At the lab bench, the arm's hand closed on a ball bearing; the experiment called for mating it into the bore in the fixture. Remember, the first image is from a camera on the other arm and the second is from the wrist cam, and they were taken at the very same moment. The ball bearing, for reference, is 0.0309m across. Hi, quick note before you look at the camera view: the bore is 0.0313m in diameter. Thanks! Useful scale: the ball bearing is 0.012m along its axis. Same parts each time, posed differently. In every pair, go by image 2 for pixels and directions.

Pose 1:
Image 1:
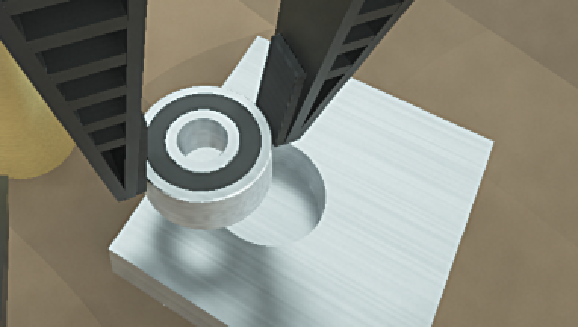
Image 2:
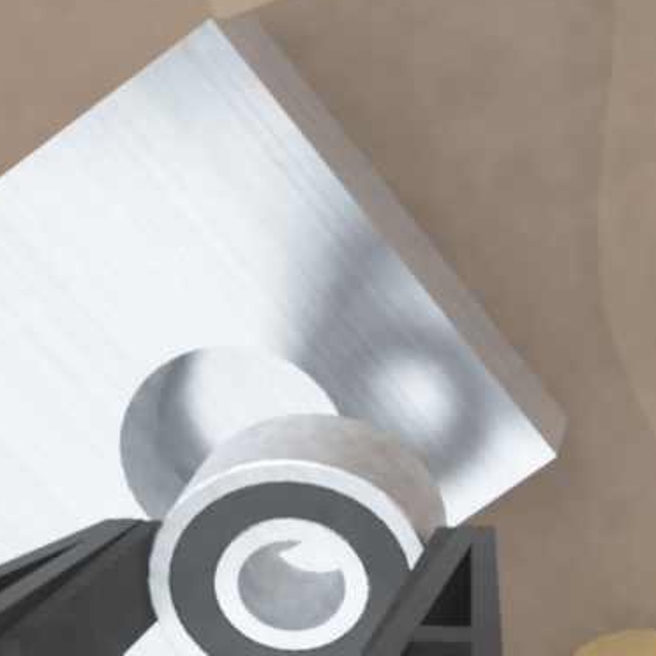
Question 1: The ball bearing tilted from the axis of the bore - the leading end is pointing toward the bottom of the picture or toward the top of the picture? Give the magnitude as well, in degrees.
6° up
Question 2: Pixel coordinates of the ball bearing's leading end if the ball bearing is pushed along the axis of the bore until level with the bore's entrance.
(367, 459)

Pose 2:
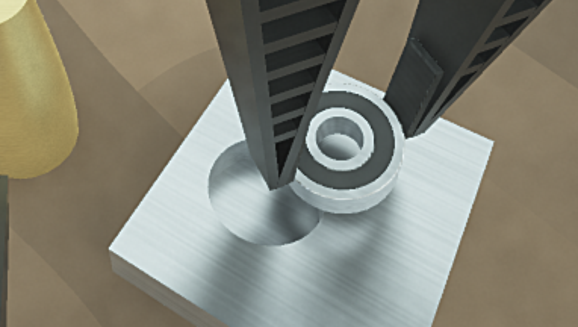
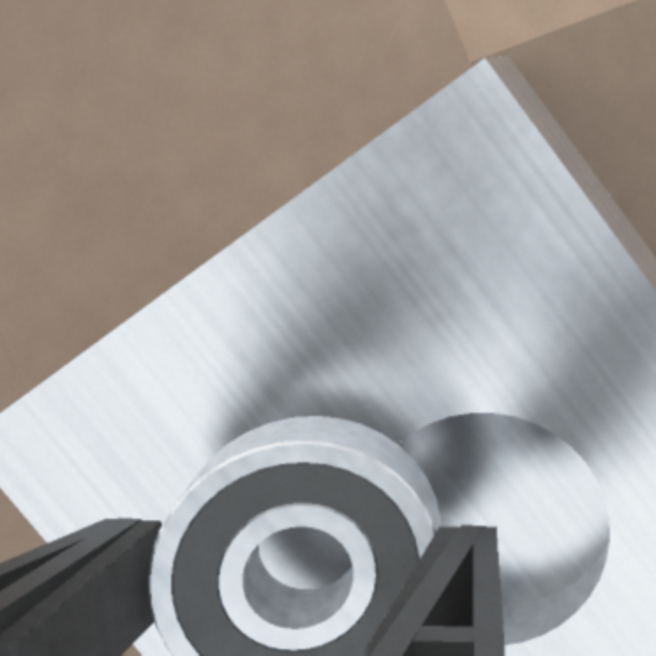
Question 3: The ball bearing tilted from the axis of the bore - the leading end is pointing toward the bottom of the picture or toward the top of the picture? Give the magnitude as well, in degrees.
4° down
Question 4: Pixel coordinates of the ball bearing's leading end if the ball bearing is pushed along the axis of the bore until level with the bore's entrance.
(328, 519)
